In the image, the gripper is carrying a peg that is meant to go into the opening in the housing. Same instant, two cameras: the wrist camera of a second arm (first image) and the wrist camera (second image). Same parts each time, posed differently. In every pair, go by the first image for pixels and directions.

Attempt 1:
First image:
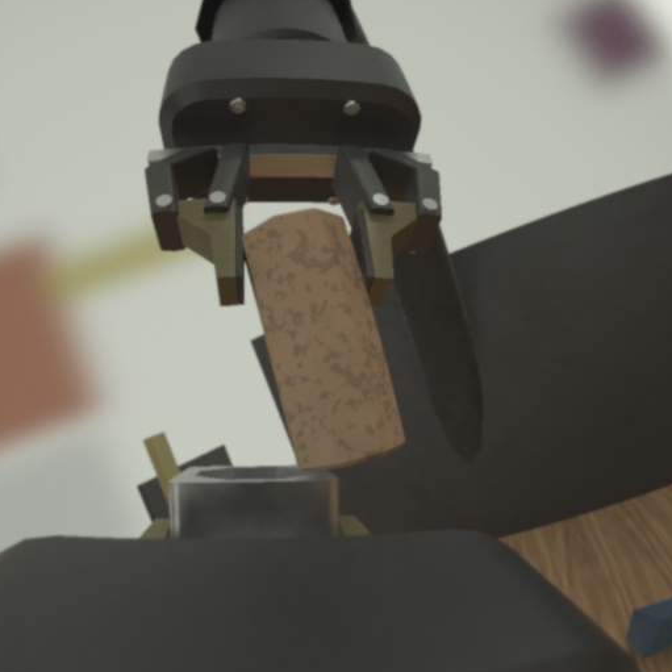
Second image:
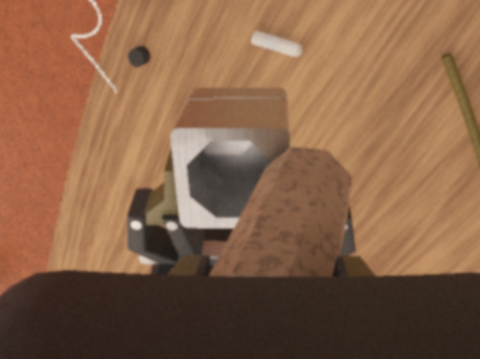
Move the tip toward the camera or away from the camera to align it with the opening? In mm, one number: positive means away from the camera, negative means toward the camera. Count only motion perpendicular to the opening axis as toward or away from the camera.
-3
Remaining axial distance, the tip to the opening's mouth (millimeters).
3 mm

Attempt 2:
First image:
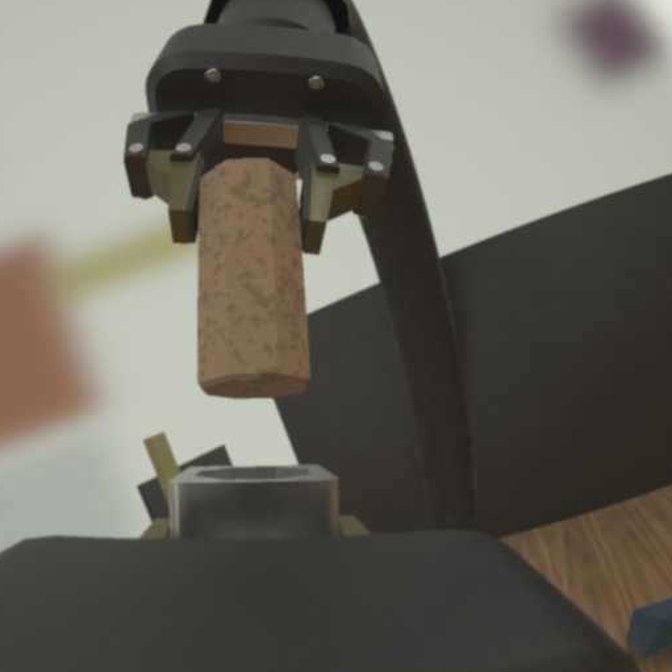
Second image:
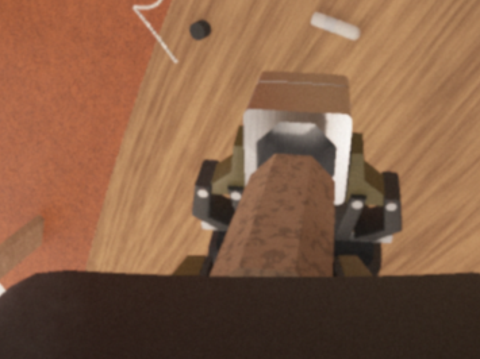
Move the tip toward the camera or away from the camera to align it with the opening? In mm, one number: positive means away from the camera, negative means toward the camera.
0
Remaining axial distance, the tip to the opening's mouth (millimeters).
22 mm

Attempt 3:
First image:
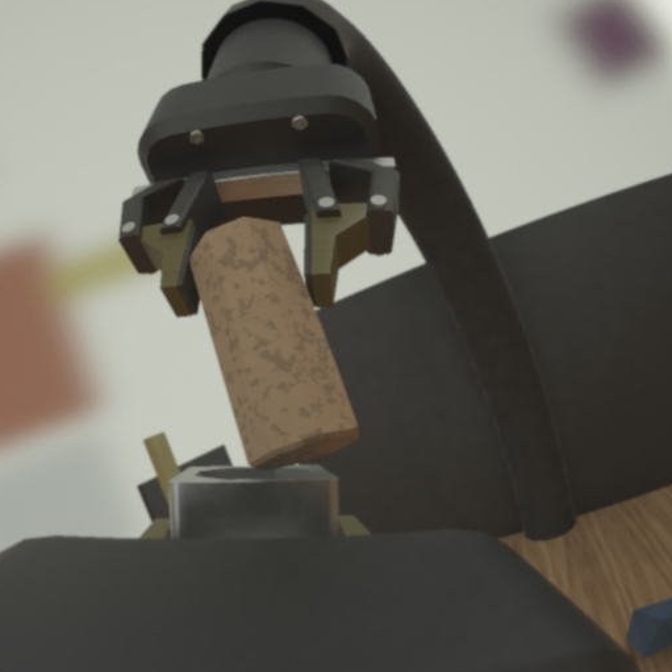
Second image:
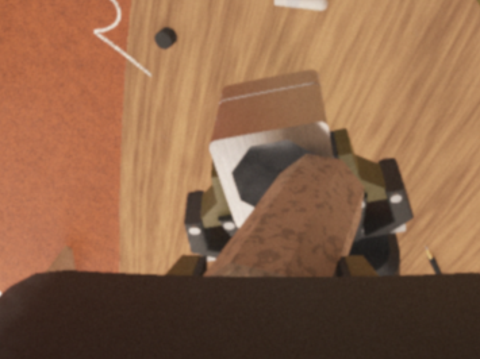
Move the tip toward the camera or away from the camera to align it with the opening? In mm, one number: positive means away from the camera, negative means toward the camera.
4
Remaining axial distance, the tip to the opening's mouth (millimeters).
5 mm
